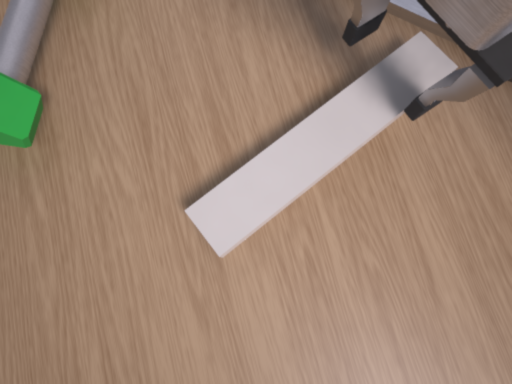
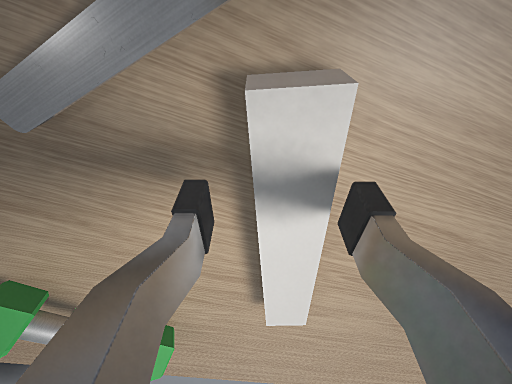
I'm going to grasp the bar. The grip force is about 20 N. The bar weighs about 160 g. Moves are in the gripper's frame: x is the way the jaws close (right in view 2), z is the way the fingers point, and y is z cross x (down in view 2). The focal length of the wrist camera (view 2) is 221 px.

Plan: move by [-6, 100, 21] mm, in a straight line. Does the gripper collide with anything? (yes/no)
yes

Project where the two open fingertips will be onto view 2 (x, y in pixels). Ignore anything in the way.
[223, 276] and [295, 277]

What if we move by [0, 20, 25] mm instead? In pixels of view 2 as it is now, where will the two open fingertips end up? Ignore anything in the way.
[222, 198] and [322, 199]

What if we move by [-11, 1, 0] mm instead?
[186, 203] and [317, 204]

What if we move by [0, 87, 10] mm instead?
[228, 280] and [307, 281]
